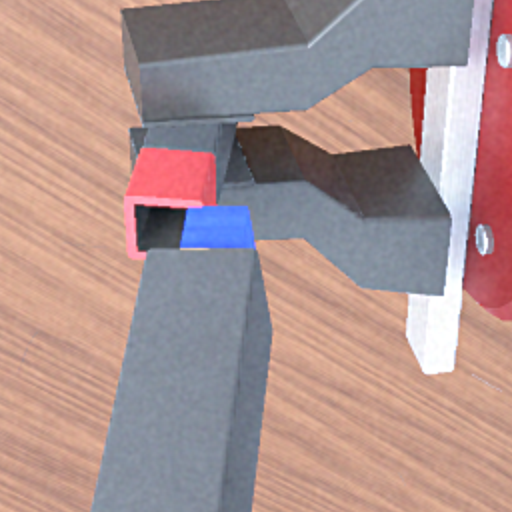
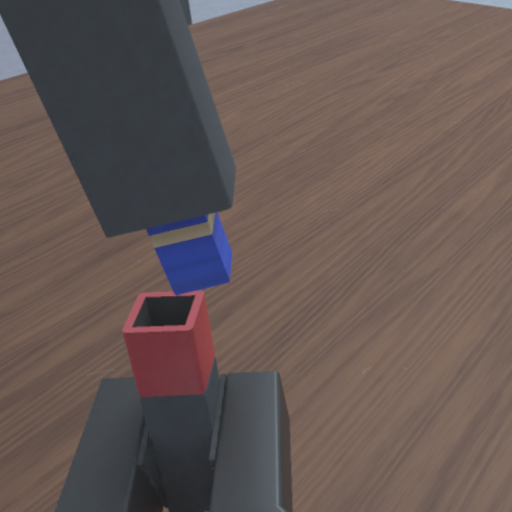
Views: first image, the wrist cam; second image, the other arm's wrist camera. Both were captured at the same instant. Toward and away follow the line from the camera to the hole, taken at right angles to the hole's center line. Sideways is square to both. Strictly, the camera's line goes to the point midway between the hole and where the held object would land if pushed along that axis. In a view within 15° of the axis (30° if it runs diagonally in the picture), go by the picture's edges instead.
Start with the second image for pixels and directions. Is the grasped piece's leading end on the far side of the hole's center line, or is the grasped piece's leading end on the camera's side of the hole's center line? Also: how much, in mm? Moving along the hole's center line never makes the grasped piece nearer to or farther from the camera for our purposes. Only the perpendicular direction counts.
Camera's side, 12 mm
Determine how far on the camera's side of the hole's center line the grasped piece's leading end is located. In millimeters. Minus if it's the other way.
12
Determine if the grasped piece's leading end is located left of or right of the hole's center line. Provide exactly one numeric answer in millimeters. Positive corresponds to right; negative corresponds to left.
6
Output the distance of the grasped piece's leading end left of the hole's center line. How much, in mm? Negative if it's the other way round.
-6
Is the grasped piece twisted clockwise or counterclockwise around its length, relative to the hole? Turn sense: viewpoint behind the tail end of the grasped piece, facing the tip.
Counterclockwise
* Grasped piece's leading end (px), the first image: (222, 226)
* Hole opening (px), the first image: (164, 230)
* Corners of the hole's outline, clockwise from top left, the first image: (133, 203), (193, 208), (195, 255), (136, 251)
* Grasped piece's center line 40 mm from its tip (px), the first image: (179, 489)
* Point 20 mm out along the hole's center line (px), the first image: (138, 319)
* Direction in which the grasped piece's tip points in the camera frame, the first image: [-0.07, -0.74, 0.66]
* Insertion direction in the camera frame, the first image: [-0.09, -0.61, 0.78]
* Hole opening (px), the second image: (164, 310)
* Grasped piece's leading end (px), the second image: (205, 274)
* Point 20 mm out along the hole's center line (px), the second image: (139, 193)
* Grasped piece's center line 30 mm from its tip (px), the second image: (117, 55)
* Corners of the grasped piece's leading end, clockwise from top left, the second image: (181, 266), (233, 254), (230, 283), (175, 296)
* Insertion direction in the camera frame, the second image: [-0.02, 0.86, 0.51]
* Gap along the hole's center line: 12 mm
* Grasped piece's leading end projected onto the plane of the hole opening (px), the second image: (217, 347)
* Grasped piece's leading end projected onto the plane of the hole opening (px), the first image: (234, 175)
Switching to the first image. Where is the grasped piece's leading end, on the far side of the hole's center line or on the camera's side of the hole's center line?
Camera's side
